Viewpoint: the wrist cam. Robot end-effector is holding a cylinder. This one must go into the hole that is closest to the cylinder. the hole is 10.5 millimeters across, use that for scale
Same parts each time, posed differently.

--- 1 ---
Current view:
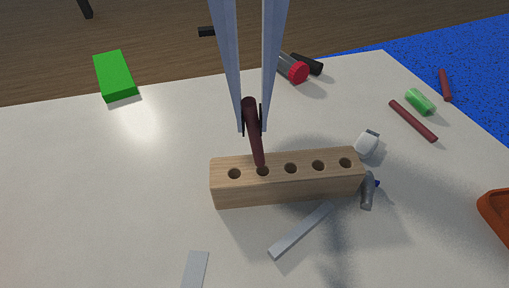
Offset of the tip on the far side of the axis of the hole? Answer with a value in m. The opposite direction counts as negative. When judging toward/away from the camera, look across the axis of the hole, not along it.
-0.001

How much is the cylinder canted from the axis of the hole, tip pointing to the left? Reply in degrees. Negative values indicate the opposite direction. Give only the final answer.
-5

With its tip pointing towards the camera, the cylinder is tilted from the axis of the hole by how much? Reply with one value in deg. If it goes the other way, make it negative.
-9
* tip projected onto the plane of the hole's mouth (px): x=259, y=171
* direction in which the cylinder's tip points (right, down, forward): [0.11, 0.54, 0.83]

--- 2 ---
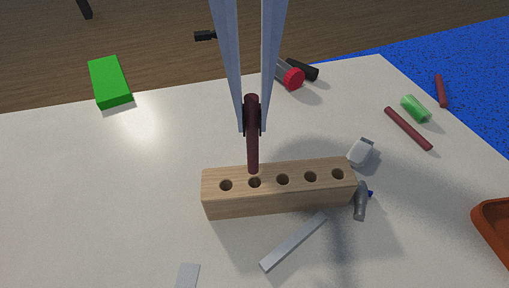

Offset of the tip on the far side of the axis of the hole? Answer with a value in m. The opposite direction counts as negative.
0.000

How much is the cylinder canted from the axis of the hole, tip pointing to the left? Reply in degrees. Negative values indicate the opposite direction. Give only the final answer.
0

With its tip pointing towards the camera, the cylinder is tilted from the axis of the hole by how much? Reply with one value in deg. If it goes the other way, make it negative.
0
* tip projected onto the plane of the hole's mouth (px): x=253, y=182
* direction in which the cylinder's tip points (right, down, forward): [0.01, 0.66, 0.75]

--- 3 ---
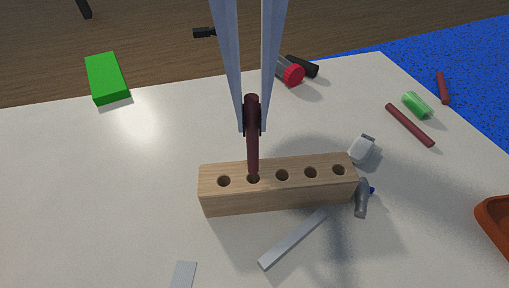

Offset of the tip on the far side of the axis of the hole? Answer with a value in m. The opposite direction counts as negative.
0.000

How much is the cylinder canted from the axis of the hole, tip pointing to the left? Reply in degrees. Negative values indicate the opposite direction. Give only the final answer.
0

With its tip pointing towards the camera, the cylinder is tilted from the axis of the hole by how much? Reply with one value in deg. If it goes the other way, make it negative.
0
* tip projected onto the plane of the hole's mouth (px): x=253, y=177
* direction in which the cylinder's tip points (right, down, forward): [0.01, 0.66, 0.75]

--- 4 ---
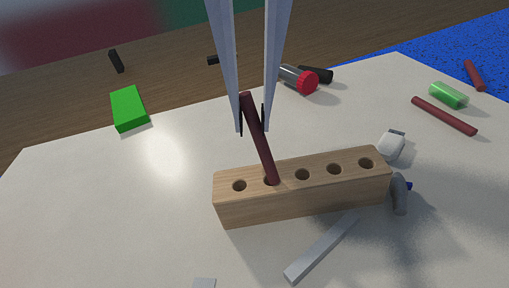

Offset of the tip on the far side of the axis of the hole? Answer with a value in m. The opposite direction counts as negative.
-0.003

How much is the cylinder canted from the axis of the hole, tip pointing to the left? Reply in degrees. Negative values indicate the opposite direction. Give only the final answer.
-8

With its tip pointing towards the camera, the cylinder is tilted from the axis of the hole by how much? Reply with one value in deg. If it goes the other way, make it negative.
9
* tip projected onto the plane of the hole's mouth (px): x=274, y=182
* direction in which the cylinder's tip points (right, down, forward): [0.30, 0.81, 0.51]

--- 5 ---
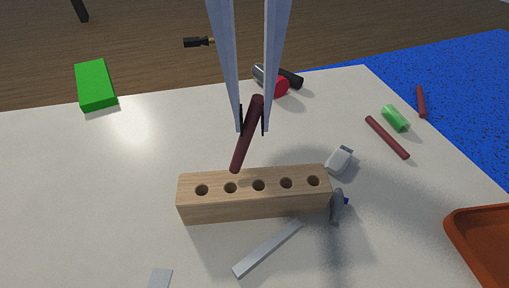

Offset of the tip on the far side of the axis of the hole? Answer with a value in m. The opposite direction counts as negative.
0.001

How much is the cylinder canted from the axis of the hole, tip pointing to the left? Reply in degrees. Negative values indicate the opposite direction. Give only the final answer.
14

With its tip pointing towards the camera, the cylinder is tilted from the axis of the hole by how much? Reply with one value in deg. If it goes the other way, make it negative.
-3
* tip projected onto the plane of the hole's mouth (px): x=235, y=186
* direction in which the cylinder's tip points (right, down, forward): [-0.26, 0.65, 0.72]

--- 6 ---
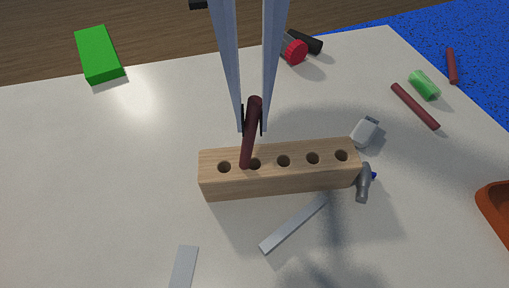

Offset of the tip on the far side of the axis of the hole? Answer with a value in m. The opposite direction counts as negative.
-0.001

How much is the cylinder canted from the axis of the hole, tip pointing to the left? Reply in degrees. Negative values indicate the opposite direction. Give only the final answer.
8
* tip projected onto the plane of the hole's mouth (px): x=244, y=165
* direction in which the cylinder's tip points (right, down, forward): [-0.12, 0.58, 0.80]

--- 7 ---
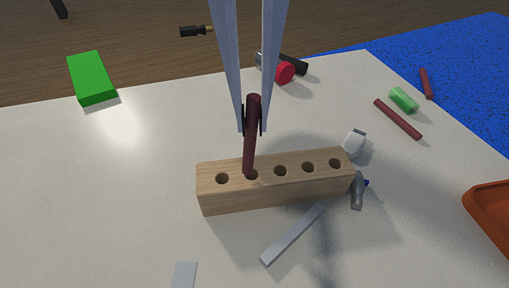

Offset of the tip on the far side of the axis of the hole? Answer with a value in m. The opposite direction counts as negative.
-0.002

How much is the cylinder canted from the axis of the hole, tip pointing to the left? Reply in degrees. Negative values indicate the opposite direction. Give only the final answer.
4

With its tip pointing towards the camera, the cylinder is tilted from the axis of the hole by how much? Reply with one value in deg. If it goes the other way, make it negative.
0
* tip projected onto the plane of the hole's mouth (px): x=247, y=176
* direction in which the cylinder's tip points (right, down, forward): [-0.08, 0.67, 0.74]

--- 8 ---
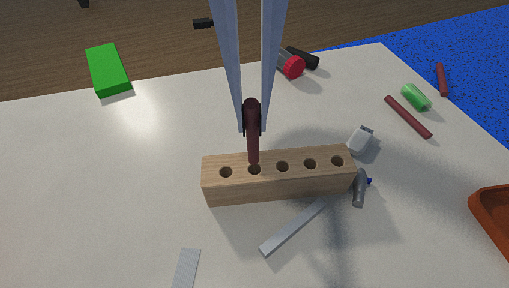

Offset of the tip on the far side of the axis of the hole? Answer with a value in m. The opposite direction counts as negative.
0.000

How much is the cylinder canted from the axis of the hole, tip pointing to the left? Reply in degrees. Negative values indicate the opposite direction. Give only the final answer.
0

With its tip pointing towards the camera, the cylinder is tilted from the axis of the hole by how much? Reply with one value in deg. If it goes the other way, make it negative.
-9
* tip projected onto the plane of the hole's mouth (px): x=253, y=168
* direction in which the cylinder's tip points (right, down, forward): [0.02, 0.50, 0.86]
